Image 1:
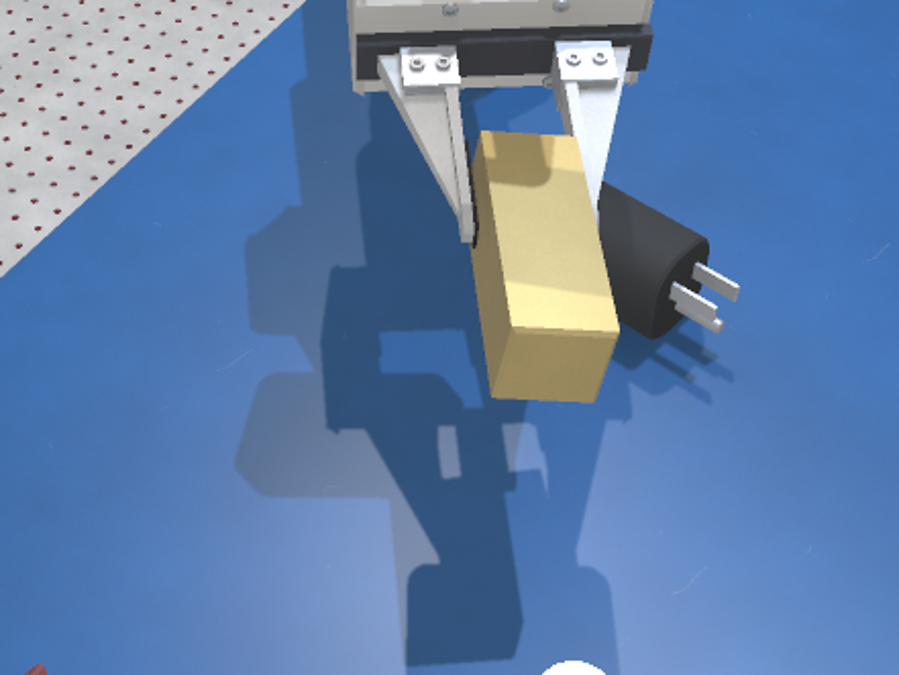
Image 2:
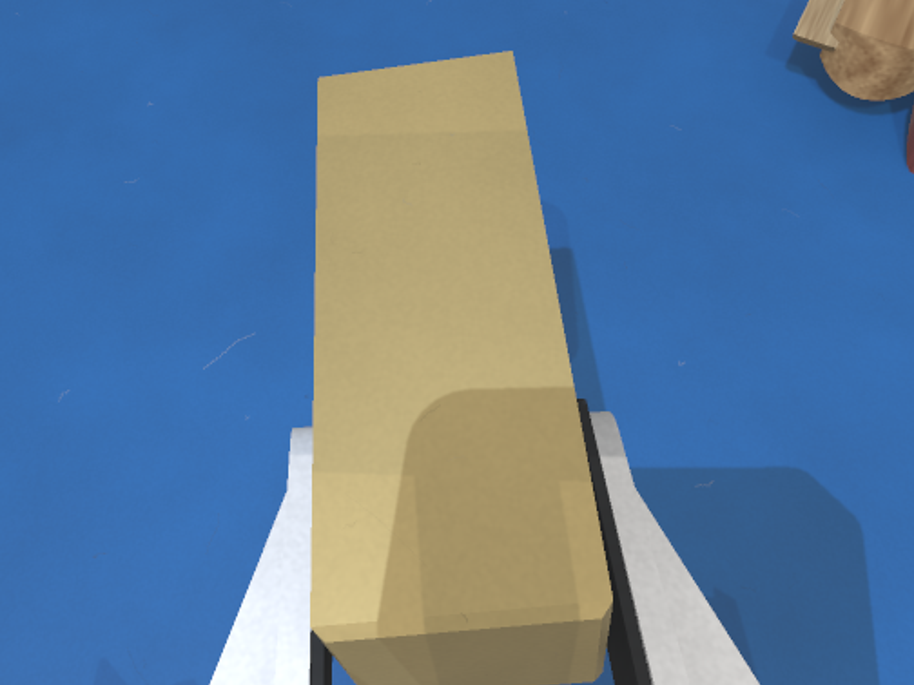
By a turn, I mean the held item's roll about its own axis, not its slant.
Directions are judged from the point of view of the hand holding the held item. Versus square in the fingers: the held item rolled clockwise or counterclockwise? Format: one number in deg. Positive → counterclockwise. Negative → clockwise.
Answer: +7
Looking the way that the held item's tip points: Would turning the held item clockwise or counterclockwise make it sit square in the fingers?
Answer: clockwise
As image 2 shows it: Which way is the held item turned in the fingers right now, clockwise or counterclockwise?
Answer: counterclockwise
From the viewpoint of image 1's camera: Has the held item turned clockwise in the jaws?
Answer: yes
